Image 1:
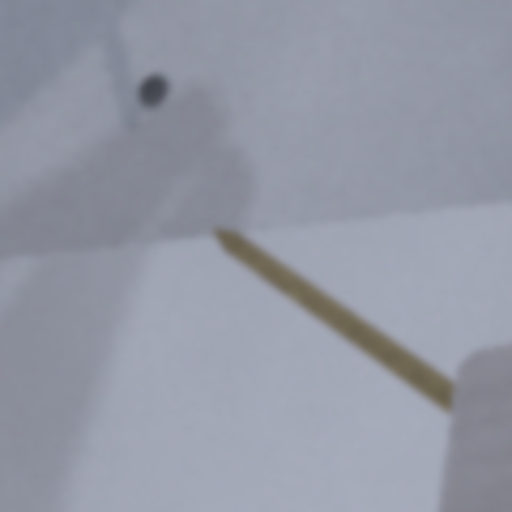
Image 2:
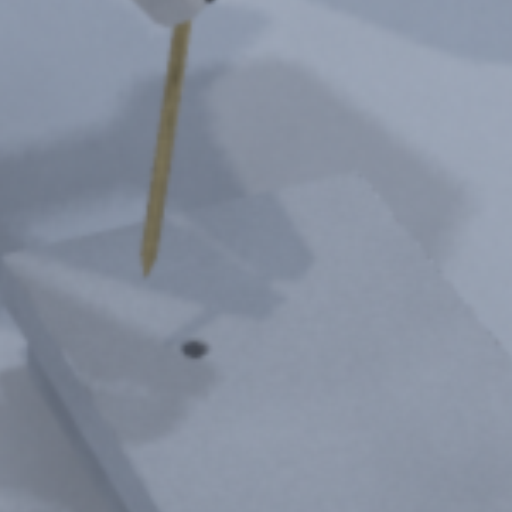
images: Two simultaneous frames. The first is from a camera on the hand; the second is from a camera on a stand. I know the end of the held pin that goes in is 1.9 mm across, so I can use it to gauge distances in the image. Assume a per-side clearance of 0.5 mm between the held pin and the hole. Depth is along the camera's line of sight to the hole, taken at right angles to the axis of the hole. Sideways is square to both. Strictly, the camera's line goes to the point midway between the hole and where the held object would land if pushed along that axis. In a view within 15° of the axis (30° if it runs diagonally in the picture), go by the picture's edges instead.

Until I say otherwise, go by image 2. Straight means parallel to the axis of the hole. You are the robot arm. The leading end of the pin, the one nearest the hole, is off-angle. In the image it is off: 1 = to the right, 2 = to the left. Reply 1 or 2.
2

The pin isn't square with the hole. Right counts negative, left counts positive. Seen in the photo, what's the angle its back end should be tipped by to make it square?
5°

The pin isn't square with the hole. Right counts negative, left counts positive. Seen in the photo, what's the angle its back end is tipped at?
-5°

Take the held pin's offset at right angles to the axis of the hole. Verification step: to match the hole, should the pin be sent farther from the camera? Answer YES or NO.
YES

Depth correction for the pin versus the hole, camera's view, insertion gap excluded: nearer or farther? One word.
farther

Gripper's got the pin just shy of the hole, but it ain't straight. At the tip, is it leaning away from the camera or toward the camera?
Toward

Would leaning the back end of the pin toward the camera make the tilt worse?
No

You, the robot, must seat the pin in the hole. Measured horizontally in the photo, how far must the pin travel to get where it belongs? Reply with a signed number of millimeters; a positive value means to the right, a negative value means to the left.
+5.8 mm

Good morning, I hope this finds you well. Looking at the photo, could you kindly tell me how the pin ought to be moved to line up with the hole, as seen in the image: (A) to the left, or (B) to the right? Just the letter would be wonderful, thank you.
B

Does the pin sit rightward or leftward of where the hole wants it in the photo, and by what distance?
Leftward, 5.8 mm
